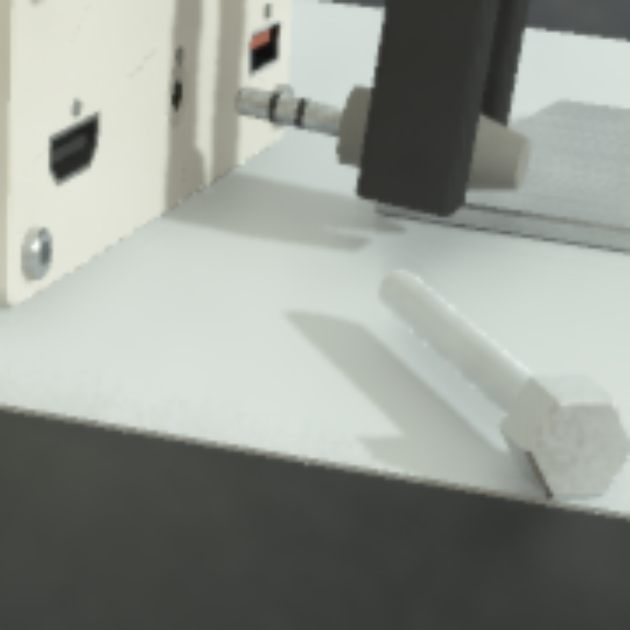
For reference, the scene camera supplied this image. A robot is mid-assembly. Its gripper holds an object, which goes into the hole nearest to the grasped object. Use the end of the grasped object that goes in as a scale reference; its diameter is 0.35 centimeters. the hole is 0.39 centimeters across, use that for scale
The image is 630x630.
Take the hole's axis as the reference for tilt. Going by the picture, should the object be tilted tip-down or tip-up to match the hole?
tip-down
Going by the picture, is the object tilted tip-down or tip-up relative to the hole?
tip-up
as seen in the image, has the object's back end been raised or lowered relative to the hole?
it's been lowered.
